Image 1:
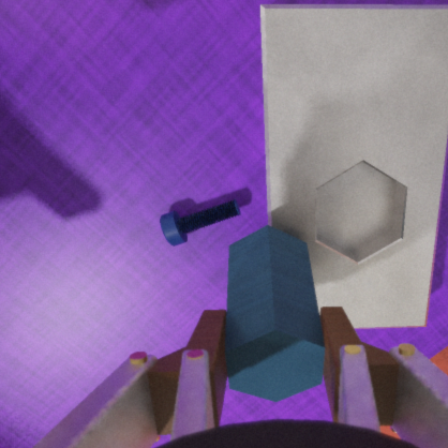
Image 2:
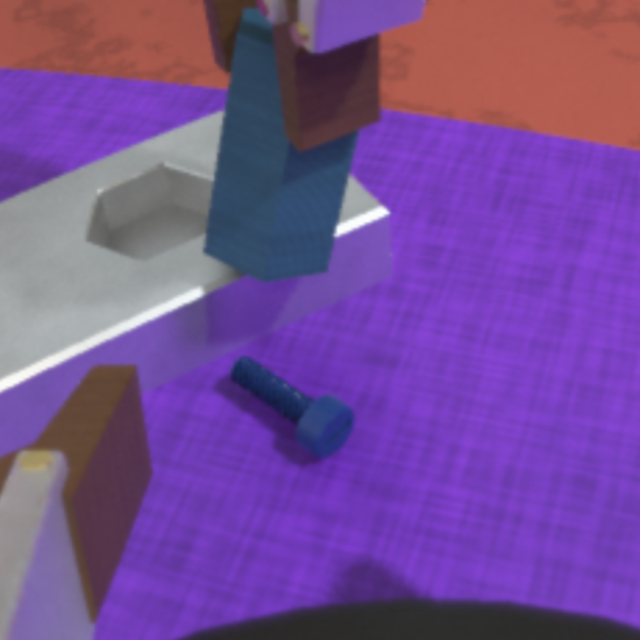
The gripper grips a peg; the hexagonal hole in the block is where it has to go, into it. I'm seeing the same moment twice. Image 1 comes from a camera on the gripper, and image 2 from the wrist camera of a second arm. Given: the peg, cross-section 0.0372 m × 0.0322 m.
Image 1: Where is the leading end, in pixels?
(268, 262)
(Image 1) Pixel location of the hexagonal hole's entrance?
(360, 214)
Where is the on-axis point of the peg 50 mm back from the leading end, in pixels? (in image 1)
(274, 348)
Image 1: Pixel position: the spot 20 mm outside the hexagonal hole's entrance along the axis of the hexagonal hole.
(369, 226)
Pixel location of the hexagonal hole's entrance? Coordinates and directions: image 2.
(153, 209)
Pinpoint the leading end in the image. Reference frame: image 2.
(267, 243)
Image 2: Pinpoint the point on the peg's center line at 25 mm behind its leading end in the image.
(283, 159)
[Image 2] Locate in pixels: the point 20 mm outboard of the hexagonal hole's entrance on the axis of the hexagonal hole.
(139, 153)
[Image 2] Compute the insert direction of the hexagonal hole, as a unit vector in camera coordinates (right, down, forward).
[0.00, 0.66, 0.75]
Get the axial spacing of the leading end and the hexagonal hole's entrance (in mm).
6 mm
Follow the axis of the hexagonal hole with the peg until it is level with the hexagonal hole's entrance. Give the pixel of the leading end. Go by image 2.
(270, 260)
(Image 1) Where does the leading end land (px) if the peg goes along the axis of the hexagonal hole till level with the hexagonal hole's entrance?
(268, 257)
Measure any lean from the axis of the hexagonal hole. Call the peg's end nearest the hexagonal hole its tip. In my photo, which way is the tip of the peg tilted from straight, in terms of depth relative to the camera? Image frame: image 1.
Toward the camera
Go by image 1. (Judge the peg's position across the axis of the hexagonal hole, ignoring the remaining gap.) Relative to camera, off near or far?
Far
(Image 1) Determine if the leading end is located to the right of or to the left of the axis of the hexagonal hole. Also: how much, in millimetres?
left, 44 mm
